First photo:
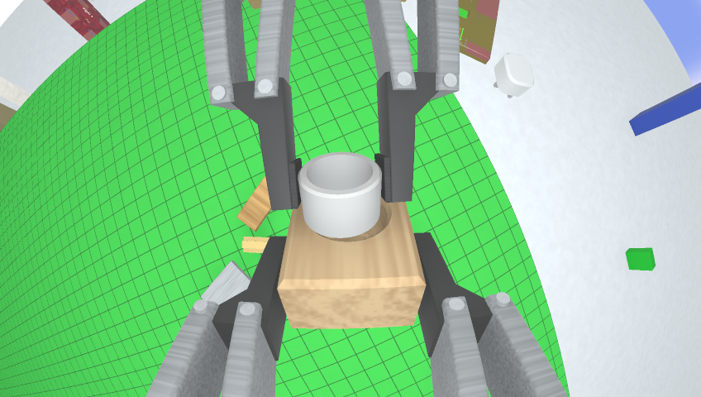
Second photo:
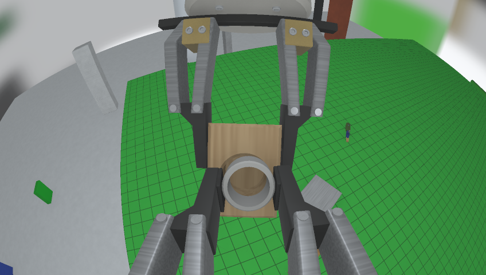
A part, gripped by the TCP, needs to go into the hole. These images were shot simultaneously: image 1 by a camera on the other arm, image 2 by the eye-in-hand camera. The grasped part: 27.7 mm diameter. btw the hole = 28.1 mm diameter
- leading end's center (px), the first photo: (341, 210)
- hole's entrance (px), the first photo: (348, 210)
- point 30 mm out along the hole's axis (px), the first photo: (346, 134)
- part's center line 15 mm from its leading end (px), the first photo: (339, 176)
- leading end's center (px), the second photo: (248, 178)
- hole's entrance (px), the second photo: (244, 179)
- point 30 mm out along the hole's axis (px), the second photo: (243, 196)
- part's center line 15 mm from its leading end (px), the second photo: (248, 186)
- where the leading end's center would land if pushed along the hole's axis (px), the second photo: (248, 178)
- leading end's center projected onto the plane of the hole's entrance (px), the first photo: (341, 211)

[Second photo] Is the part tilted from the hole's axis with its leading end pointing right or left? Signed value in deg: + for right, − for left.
-0.4

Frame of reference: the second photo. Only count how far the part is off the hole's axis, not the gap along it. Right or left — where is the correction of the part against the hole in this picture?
Left

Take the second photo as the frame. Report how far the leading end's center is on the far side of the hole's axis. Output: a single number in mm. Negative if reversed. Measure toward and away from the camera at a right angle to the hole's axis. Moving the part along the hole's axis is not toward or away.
0

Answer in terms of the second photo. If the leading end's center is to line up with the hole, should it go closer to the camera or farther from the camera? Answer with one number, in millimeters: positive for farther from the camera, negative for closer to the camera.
0

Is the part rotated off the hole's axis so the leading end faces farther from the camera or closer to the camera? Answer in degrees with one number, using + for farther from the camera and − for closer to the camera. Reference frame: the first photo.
0.0
